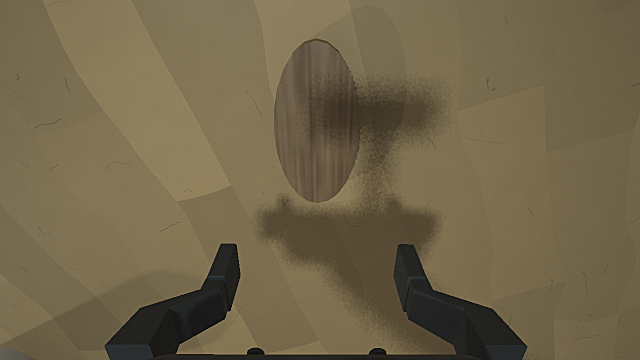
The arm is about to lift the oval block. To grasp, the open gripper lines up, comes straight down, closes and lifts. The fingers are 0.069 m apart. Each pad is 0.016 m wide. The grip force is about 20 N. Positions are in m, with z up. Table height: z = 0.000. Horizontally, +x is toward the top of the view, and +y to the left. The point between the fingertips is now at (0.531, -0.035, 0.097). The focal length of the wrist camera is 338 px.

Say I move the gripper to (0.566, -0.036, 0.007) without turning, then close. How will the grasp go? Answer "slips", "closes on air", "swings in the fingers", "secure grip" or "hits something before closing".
secure grip

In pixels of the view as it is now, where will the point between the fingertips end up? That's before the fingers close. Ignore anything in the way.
(319, 121)

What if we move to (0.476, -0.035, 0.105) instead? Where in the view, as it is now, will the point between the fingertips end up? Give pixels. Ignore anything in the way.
(317, 358)

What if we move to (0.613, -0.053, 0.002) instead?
(349, 39)
